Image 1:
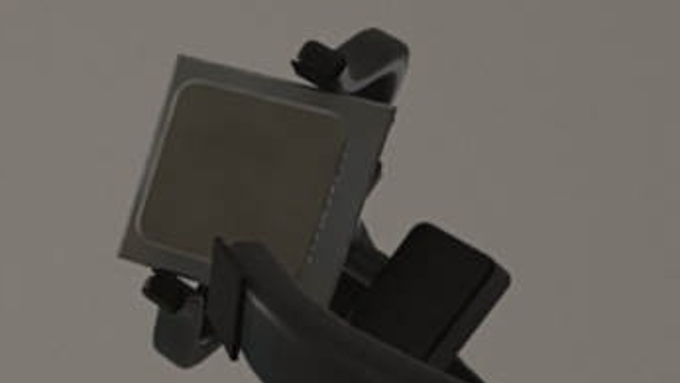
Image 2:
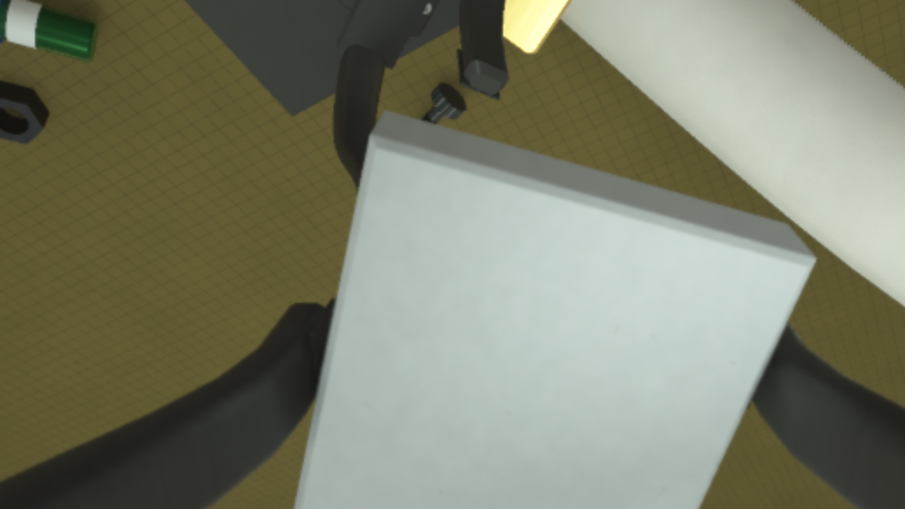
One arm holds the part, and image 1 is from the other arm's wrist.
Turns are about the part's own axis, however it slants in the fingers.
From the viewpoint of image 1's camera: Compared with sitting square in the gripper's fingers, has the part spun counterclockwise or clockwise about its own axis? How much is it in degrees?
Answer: 16° counterclockwise
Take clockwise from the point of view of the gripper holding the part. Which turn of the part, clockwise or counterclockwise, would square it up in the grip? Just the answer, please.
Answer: Counterclockwise
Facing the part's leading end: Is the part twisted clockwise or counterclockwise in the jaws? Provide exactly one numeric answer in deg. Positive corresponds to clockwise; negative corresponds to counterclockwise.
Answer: -16
